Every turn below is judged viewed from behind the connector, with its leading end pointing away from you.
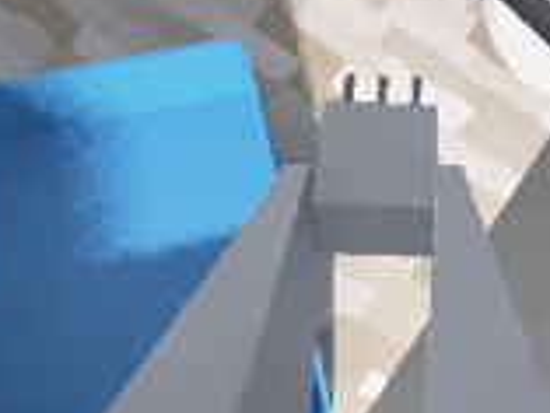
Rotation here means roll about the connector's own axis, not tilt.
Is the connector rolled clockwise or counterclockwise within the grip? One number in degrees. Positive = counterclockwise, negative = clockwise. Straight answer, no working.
-5

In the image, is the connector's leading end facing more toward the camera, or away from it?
Away

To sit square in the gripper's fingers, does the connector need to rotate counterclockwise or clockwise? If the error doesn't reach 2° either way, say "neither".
Counterclockwise
